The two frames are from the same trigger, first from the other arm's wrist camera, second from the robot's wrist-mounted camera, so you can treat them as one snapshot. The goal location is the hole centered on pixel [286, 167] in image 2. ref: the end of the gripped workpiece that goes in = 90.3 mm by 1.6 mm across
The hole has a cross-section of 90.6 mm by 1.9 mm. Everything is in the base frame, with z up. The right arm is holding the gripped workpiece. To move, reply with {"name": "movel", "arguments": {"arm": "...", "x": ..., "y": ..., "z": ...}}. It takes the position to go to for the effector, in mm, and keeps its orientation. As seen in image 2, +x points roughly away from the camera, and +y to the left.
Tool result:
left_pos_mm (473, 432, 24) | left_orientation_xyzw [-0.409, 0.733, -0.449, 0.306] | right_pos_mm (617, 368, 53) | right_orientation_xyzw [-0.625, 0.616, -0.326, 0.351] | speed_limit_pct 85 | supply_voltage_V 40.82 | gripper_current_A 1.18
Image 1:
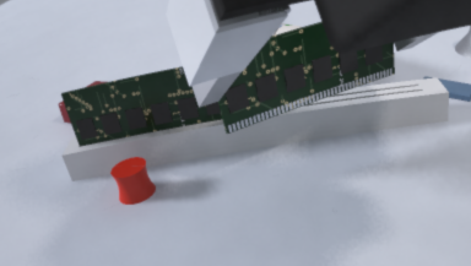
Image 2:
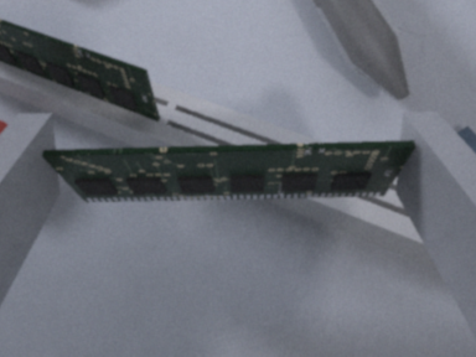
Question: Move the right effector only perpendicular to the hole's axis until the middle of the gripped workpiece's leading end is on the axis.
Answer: {"name": "movel", "arguments": {"arm": "right", "x": 631, "y": 350, "z": 53}}

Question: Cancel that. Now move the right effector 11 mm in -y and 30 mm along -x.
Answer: {"name": "movel", "arguments": {"arm": "right", "x": 587, "y": 357, "z": 53}}
